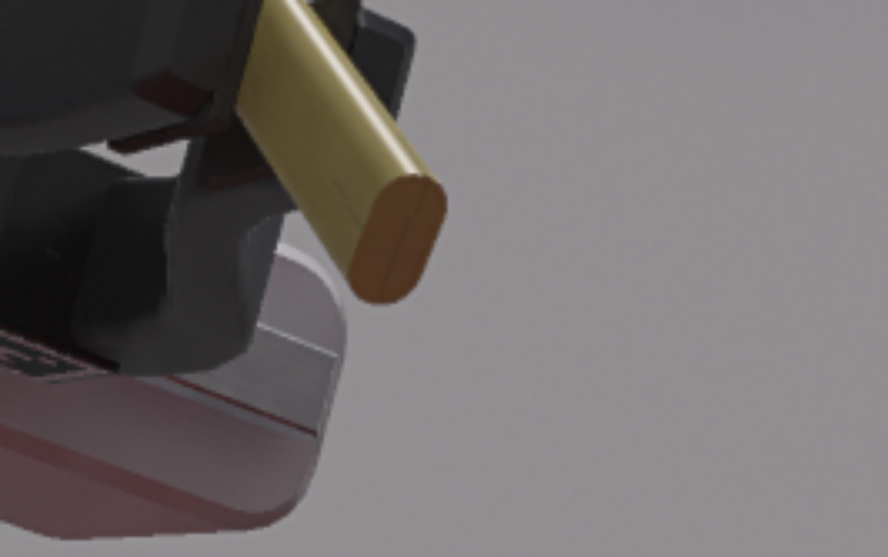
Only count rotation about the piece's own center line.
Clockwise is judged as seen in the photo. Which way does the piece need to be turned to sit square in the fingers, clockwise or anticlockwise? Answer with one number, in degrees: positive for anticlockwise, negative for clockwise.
-10
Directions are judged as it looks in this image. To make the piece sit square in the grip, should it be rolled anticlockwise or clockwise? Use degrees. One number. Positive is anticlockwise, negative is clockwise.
-10
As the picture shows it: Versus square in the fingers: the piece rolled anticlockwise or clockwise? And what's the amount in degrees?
10° anticlockwise
